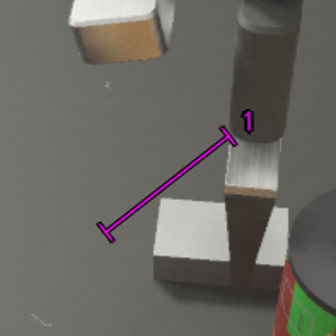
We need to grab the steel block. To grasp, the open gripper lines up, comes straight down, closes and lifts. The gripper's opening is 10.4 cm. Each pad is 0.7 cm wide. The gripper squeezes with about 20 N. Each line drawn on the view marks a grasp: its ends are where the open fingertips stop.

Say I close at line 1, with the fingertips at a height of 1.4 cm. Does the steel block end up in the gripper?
No.
